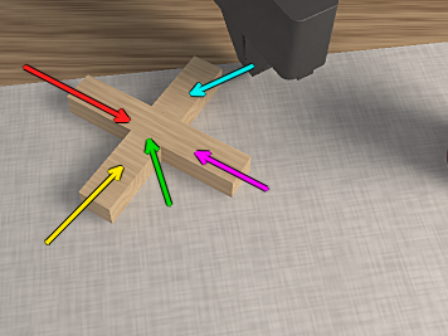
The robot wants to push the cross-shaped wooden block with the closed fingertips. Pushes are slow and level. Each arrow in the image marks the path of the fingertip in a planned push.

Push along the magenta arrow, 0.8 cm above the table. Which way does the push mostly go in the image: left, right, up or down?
left

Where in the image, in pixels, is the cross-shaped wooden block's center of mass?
[156, 133]

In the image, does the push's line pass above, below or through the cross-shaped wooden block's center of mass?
Through it

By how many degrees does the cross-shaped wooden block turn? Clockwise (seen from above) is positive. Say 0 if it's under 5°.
0
